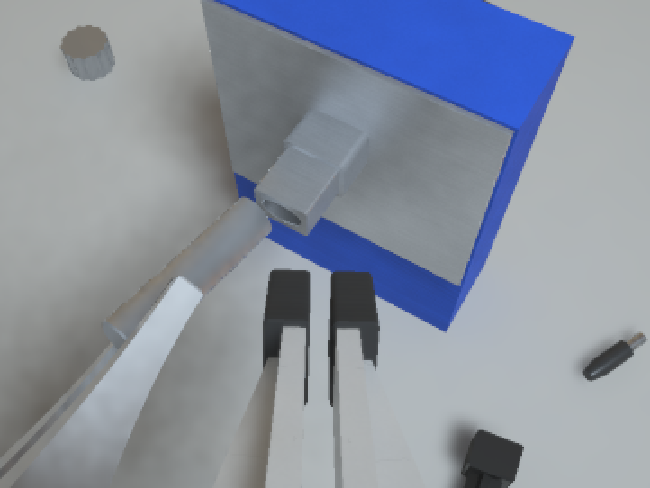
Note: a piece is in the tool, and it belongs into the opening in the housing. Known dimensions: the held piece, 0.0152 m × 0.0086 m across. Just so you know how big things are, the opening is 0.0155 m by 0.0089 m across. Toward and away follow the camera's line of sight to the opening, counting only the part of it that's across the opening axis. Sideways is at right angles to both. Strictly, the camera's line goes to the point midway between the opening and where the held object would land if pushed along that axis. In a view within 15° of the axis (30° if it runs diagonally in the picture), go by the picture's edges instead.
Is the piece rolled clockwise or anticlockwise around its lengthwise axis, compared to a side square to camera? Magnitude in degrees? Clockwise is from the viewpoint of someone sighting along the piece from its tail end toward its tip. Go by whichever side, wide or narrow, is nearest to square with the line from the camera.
clockwise, 4.3°
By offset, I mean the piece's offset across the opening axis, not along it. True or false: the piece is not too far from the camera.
False
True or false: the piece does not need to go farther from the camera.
True
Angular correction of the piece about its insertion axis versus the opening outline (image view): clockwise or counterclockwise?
counterclockwise
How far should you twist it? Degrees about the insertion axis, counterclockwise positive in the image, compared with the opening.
+32.5
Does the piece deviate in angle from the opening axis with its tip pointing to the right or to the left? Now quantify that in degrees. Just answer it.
right, 6.8°
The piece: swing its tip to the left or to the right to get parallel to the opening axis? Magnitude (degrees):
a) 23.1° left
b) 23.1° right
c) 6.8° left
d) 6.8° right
c
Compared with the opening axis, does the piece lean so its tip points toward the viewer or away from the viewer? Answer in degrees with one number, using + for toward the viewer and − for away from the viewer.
-16.1
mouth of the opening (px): (281, 212)
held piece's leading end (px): (256, 214)
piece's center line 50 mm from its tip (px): (162, 303)
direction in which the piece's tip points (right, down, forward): [0.51, -0.57, 0.64]
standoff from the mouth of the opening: 3.1 mm
